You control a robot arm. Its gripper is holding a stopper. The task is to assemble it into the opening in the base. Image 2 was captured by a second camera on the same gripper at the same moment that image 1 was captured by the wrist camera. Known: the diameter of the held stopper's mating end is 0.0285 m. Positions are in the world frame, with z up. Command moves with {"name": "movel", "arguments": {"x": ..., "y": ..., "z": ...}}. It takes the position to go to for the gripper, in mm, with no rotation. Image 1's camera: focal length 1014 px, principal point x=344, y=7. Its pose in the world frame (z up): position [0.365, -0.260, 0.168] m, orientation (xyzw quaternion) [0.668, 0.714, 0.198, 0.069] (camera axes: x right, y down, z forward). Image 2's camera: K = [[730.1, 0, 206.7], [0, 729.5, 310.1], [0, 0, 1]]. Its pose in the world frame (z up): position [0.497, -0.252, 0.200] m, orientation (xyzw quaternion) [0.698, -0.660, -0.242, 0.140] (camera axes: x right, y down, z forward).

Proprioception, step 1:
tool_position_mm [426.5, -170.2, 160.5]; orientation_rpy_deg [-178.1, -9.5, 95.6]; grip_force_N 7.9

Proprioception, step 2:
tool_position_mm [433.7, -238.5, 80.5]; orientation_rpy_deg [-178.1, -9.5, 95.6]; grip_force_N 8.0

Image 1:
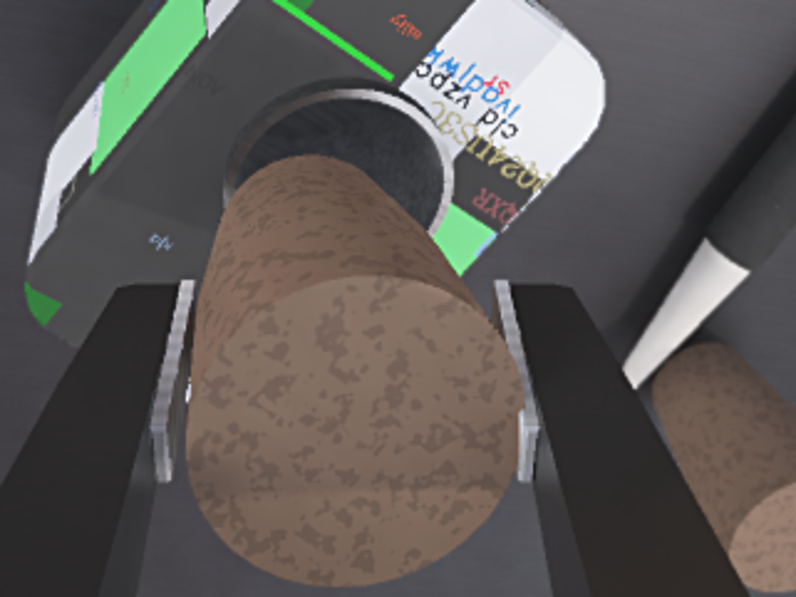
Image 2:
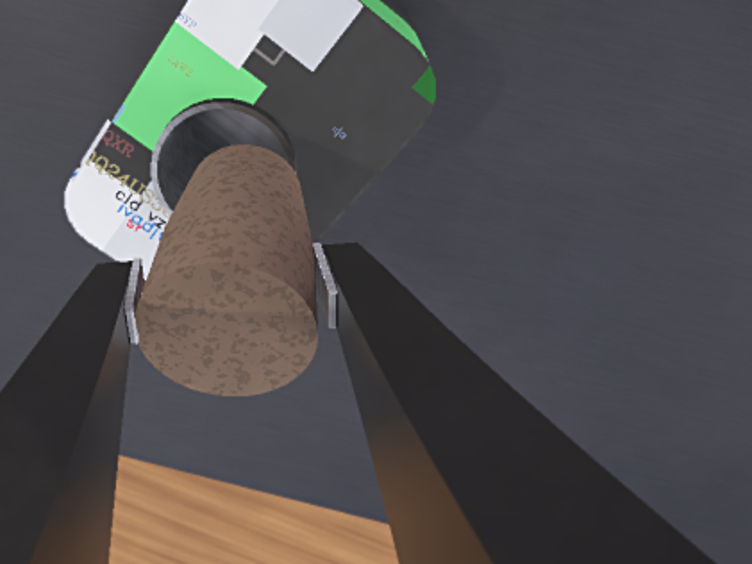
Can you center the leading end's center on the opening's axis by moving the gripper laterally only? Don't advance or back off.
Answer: {"name": "movel", "arguments": {"x": 433.3, "y": -232.4, "z": 80.5}}
